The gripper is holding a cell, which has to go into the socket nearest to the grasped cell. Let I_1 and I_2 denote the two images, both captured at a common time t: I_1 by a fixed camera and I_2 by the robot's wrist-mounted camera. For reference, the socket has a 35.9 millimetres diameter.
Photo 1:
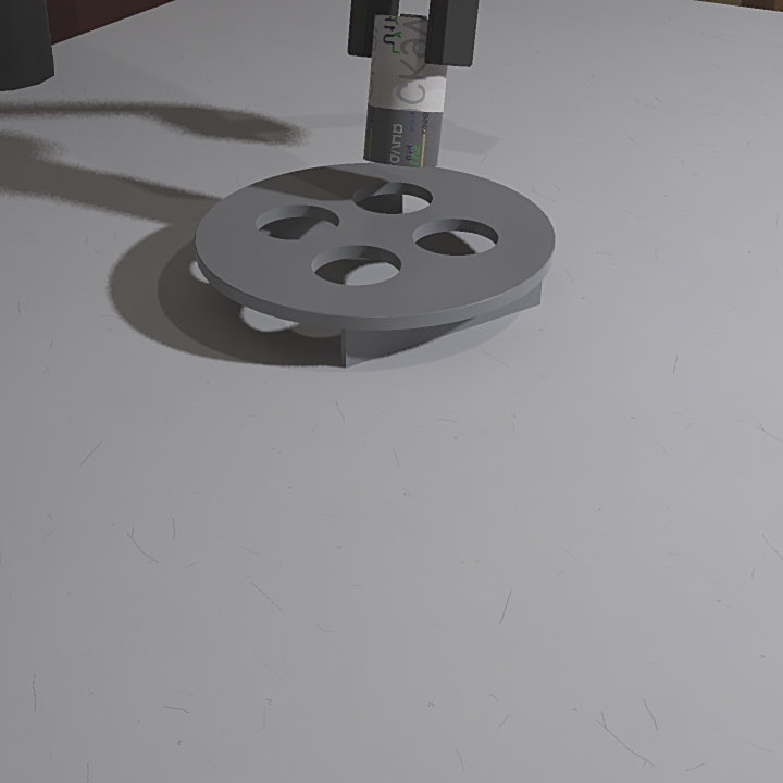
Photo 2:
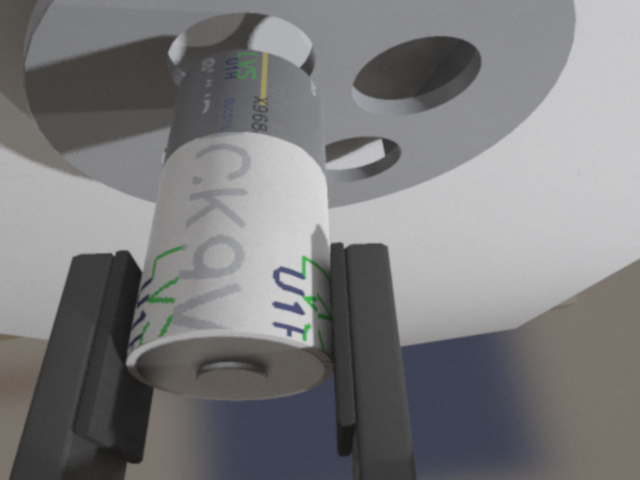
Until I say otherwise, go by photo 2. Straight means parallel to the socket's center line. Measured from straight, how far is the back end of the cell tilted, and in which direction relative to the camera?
15°, toward the camera
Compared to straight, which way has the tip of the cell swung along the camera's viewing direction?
Away from the camera
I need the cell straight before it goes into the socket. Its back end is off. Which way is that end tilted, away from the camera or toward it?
Toward the camera.
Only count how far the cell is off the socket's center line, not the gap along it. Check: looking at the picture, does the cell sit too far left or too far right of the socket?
Too far right
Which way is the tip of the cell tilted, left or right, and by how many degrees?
Right, 7 degrees
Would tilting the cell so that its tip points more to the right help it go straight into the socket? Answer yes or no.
no
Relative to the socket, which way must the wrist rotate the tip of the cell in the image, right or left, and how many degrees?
Left, 7 degrees
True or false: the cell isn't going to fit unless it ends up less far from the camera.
False
